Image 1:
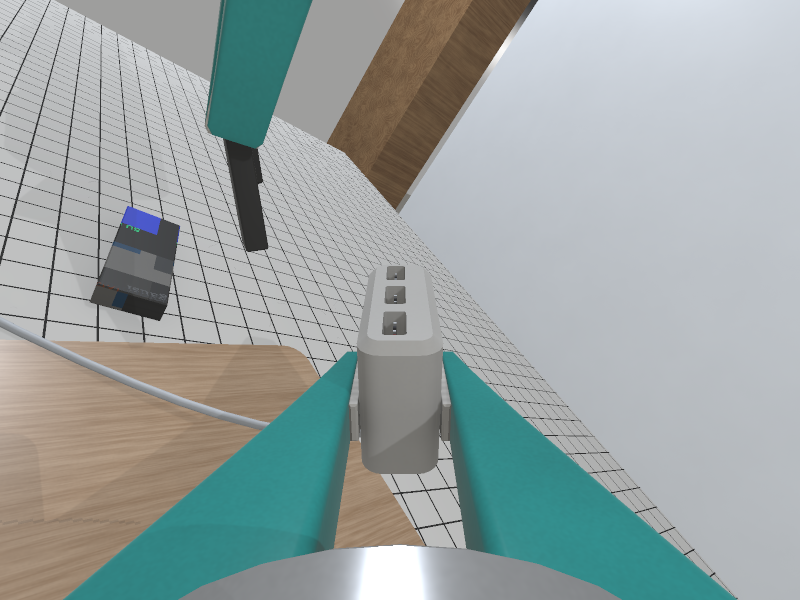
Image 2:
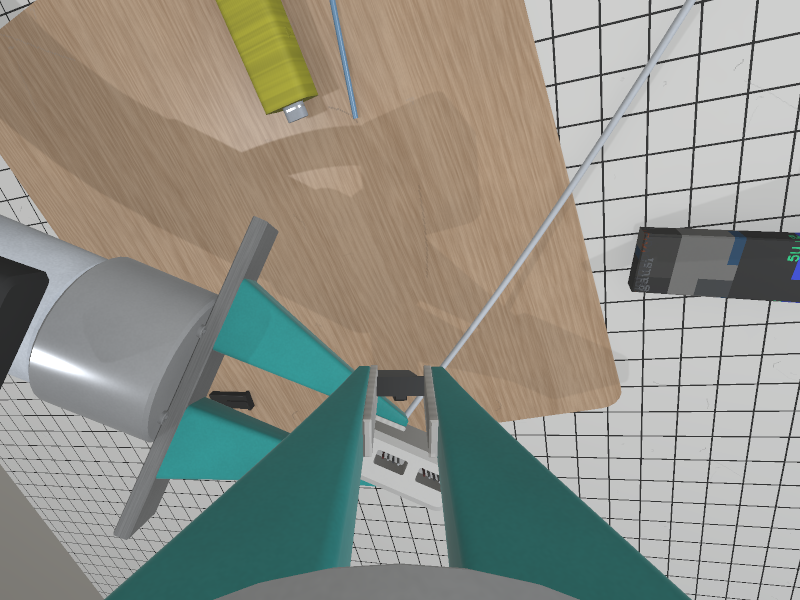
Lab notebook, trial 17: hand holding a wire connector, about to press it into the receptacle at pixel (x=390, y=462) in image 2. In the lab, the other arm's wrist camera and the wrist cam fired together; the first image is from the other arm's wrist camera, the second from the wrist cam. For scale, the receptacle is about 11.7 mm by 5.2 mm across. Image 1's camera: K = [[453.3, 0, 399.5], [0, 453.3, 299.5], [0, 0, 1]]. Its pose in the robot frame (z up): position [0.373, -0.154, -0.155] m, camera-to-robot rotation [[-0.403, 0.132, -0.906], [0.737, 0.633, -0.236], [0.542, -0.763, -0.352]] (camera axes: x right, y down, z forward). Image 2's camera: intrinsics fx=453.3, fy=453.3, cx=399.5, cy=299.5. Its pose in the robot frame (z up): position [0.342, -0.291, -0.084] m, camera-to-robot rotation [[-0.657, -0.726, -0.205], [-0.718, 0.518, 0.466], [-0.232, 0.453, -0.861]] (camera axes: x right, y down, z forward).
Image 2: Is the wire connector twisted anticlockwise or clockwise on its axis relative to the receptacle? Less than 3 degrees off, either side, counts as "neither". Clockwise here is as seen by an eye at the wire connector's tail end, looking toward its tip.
Anticlockwise
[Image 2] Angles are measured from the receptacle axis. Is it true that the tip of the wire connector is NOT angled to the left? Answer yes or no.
no
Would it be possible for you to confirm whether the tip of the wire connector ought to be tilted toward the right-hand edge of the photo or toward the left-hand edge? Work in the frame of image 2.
It ought to be tilted toward the right-hand edge.
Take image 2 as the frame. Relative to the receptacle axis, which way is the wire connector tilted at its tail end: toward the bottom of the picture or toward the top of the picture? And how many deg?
2 degrees up
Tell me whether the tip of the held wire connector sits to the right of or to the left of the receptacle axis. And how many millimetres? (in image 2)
1.2 mm right
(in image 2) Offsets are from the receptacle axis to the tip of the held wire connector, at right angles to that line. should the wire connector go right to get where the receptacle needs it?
no
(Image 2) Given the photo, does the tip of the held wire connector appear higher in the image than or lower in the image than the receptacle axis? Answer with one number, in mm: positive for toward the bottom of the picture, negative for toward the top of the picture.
-32.2
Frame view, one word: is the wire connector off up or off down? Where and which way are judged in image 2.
up
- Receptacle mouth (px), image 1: [395, 294]
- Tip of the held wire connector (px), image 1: [255, 246]
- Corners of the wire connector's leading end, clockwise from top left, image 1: [242, 243], [262, 240], [269, 249], [246, 252]
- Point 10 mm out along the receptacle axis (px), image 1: [395, 256]
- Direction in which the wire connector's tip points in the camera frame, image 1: [0.07, 0.94, 0.34]
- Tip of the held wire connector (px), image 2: [393, 377]
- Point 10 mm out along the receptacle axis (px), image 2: [389, 471]
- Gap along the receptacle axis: 16.1 mm
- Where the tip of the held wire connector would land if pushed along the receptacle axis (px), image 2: [393, 371]
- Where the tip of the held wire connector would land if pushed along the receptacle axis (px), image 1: [264, 313]
